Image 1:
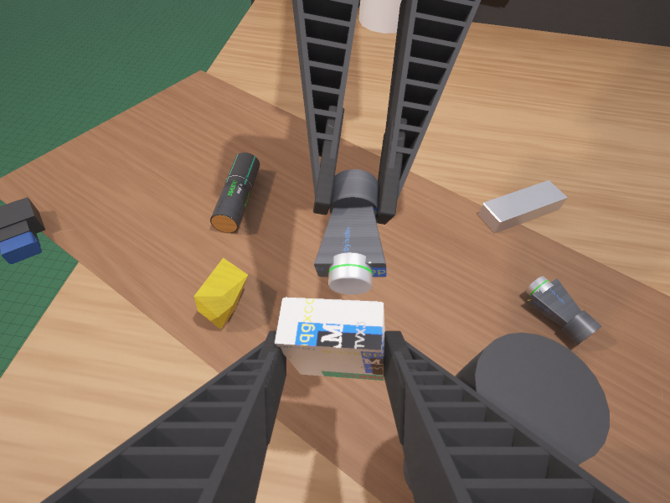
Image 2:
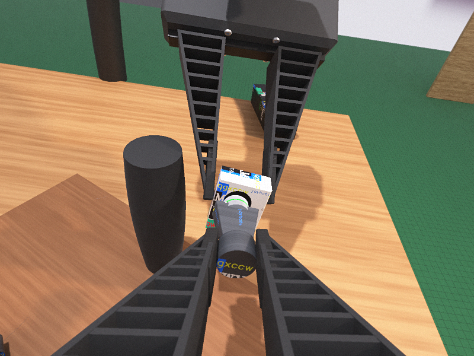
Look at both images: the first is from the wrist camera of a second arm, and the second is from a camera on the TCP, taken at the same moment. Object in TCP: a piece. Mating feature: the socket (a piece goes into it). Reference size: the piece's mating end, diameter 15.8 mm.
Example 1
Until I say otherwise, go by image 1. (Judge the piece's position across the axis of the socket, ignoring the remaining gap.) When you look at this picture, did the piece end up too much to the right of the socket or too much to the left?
right

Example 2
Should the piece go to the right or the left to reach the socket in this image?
The left

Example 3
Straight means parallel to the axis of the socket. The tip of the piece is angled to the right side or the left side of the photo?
It is angled to the right side.

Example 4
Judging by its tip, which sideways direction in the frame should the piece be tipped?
Left

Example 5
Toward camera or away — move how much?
4.7 mm away from the camera.
